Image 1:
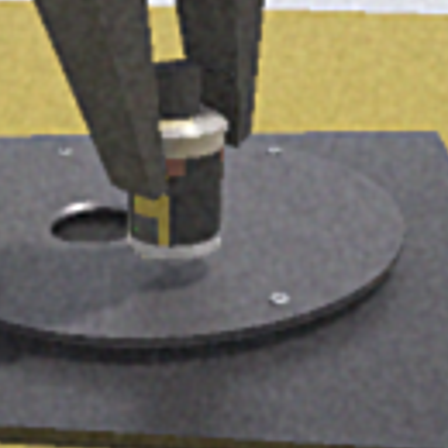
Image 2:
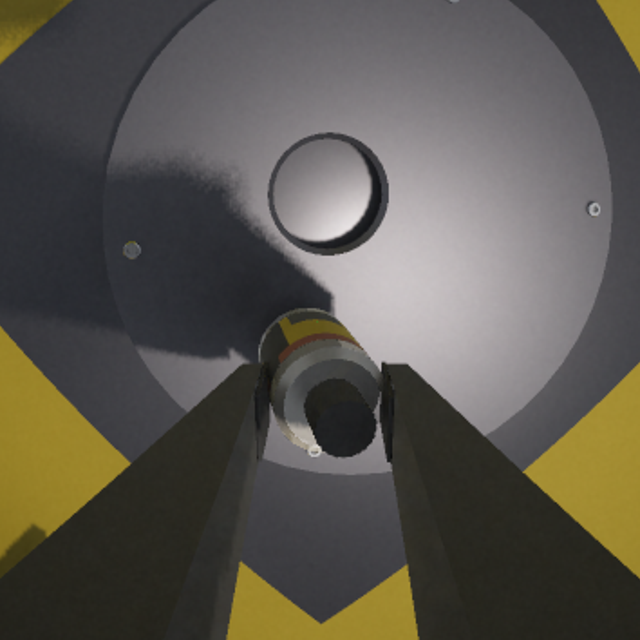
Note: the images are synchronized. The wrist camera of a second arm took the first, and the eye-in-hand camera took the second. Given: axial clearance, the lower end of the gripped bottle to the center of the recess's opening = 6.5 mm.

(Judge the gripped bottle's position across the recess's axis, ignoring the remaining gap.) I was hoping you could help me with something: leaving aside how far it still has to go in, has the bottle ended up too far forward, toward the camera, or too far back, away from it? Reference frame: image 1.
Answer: forward
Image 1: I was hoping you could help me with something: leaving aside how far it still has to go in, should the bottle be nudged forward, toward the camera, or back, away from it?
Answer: back
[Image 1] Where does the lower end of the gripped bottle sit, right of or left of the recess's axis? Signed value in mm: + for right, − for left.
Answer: +22.0
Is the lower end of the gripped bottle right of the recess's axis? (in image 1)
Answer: yes
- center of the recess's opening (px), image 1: [96, 221]
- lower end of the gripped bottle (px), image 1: [173, 246]
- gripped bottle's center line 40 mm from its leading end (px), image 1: [175, 97]
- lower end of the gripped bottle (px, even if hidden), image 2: [304, 351]
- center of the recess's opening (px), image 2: [329, 194]
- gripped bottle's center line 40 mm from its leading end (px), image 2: [337, 413]
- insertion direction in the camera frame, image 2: [-0.18, -0.16, 0.97]
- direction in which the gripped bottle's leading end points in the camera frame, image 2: [-0.20, -0.16, 0.97]
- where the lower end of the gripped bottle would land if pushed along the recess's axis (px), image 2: [301, 343]
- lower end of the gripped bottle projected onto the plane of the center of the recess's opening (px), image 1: [174, 268]
